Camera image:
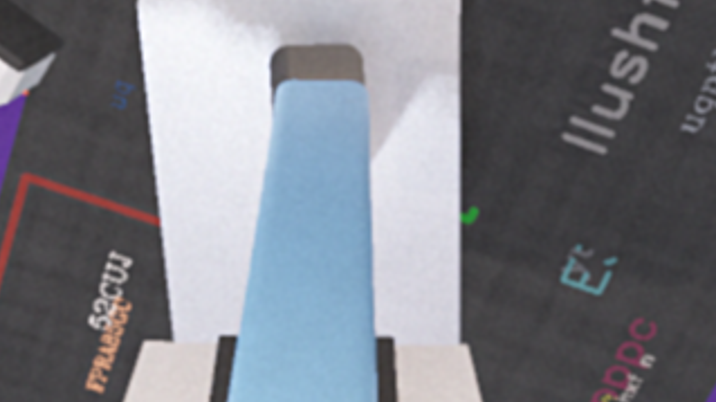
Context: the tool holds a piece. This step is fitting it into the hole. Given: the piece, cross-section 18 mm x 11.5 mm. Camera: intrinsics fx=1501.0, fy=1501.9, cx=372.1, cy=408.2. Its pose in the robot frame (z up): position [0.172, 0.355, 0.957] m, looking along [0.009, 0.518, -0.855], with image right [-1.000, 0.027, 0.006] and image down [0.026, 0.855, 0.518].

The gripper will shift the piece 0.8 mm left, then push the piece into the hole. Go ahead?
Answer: No. Swing the piece's back end 2° to the far side, pivoting on its leading end. Twist it 3° counterclockwise, as seen from its back end. Then make that move, and guide it straight in.

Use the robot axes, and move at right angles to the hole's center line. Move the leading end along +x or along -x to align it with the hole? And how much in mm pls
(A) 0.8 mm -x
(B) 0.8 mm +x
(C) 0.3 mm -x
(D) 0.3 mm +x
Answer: B

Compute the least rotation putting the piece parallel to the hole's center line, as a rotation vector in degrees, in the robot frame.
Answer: [-2, 0, 0]

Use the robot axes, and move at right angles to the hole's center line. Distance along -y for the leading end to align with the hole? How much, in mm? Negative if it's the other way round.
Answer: 0.0

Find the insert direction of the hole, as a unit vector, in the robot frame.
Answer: [0.00, 0.00, -1.00]

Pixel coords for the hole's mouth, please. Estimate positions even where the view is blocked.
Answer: (318, 114)

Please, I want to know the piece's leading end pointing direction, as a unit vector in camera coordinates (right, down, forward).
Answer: [-0.01, -0.49, 0.87]

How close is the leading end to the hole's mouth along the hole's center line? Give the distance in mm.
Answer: 13.3 mm

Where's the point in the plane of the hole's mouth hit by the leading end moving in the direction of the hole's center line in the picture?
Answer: (324, 114)

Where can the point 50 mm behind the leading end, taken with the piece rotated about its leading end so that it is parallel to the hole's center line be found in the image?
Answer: (310, 345)
